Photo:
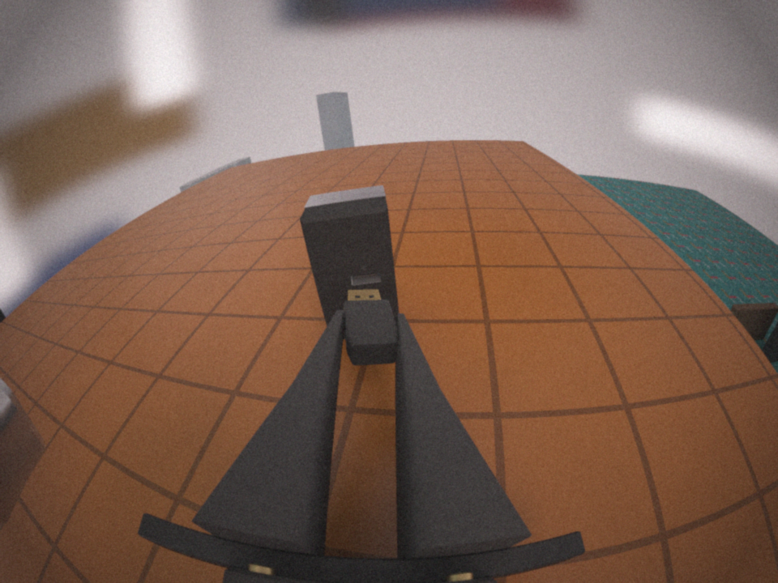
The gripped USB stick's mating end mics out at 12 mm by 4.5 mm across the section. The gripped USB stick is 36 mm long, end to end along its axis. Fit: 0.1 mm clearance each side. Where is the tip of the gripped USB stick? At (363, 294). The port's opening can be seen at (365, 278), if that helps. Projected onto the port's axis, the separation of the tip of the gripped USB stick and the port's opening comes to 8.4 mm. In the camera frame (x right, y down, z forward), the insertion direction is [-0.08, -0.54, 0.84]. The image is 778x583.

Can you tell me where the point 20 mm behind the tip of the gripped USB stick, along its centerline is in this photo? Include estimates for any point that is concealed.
(368, 323)
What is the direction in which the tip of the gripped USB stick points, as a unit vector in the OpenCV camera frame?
[-0.16, -0.50, 0.85]
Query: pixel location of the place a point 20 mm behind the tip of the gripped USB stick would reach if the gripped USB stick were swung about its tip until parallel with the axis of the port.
(364, 326)
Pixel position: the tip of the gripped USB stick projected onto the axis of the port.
(366, 289)
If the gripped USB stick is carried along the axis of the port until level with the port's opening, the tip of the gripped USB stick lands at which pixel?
(362, 283)
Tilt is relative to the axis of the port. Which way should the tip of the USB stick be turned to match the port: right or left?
Right
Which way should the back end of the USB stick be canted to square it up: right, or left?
It should be canted left.
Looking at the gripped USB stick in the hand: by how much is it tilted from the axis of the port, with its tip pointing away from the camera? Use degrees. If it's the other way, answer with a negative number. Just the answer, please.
3
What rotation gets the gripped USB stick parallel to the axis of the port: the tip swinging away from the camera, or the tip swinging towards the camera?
Towards
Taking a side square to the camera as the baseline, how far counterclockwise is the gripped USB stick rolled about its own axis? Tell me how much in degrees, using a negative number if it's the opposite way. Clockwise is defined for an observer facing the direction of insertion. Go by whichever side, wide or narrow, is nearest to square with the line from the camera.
-11
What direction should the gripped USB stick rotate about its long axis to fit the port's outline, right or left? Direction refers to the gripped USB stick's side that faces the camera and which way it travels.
Left
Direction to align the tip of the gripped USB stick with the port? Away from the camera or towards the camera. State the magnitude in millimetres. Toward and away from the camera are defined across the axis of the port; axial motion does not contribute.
2.0 mm towards
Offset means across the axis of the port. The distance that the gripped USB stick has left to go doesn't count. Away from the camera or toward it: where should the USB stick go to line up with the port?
Toward it
